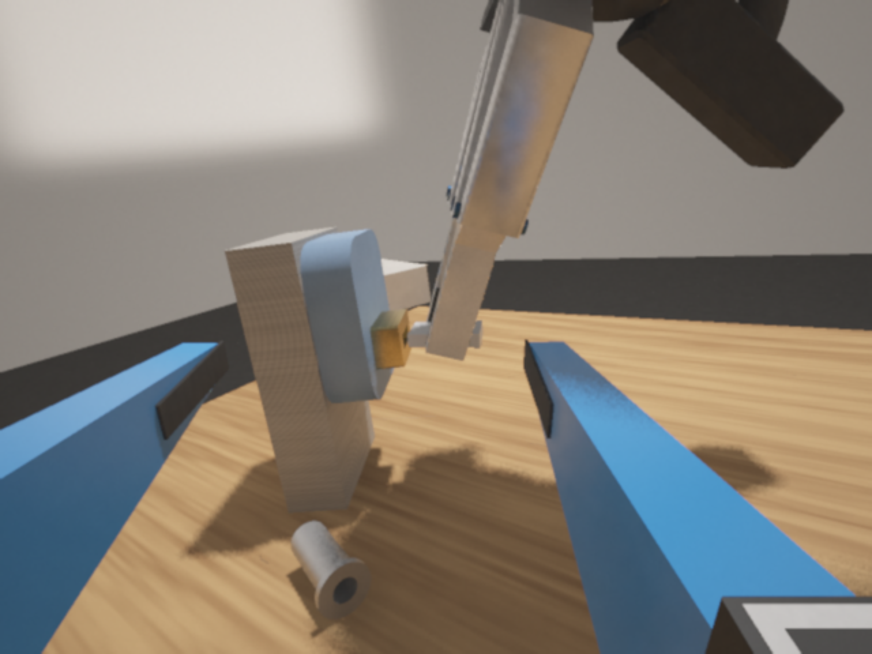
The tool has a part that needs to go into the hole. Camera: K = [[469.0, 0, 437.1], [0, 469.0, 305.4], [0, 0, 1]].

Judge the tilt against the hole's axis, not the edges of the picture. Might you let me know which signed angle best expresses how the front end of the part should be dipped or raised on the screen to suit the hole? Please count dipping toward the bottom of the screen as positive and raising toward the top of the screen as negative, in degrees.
+5.5°
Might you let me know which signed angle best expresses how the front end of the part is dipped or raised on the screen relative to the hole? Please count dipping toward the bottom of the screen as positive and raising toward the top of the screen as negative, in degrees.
-5.5°
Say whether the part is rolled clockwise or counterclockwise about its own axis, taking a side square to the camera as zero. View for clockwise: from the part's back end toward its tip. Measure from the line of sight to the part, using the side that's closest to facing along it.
Counterclockwise
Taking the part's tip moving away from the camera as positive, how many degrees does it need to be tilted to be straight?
-3.7°
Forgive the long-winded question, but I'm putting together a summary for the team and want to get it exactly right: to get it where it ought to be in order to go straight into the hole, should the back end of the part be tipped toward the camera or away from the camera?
Away
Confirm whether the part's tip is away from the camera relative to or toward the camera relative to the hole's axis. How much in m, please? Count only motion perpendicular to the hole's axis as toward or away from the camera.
Can't tell exactly from this view: probably between 0.0160 m toward and 0.0030 m toward. A closer look or another angle would help.
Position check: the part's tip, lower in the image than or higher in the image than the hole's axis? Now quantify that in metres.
Higher, 0.0005 m
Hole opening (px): [405, 336]
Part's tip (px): [411, 334]
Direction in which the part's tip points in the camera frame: [-0.98, 0.02, 0.17]
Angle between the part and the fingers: 72.4°
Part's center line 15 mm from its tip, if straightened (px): [452, 330]
